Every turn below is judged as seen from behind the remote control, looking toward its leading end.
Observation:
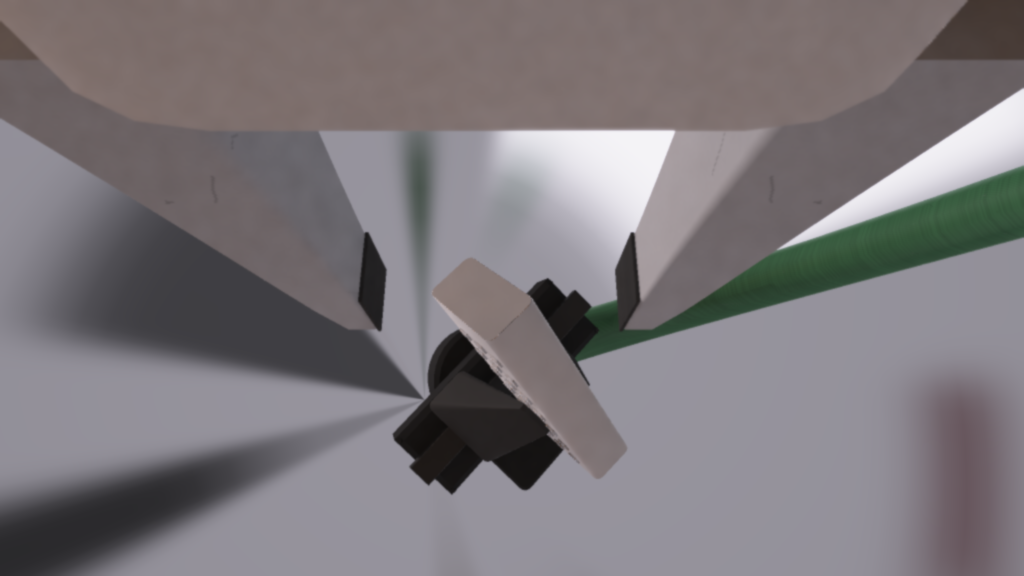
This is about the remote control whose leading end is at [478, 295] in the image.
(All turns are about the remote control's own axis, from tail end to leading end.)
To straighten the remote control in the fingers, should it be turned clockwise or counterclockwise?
clockwise
